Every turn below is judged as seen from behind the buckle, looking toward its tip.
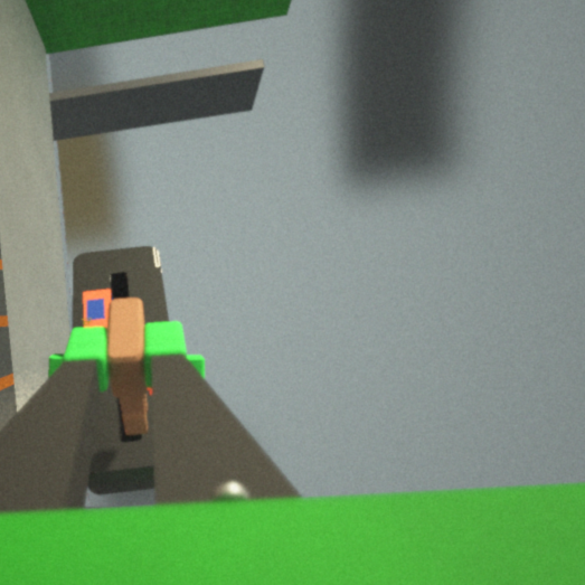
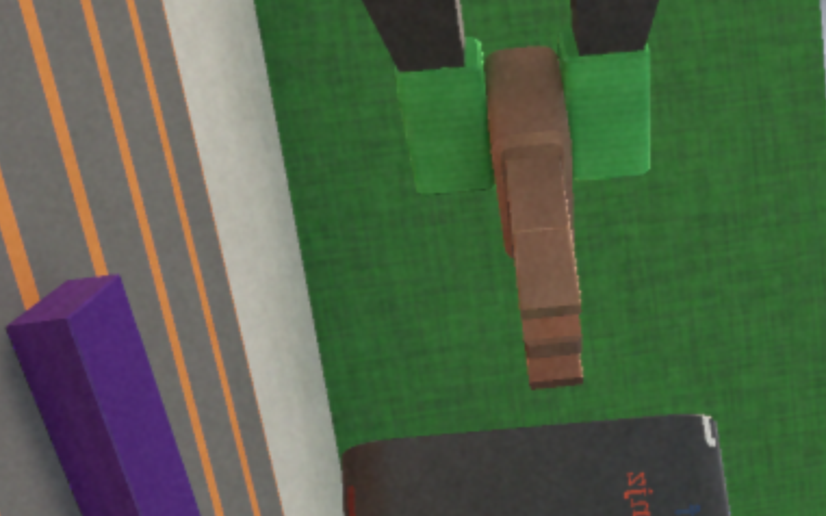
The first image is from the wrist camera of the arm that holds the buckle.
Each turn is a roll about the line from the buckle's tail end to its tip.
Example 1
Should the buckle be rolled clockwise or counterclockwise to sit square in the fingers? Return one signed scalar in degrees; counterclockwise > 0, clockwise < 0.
0
